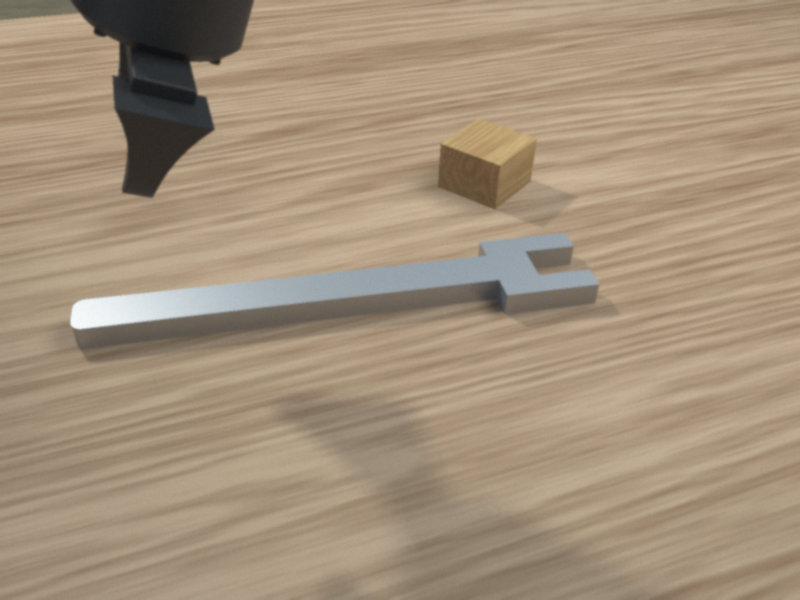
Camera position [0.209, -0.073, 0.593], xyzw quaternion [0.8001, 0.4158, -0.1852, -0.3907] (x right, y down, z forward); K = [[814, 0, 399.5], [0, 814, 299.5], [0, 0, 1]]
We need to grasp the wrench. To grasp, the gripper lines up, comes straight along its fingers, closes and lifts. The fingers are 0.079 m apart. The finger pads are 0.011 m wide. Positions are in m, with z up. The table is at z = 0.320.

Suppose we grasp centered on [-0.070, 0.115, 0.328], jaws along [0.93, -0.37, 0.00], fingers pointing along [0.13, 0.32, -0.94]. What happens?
It's held firmly, and lifts cleanly.
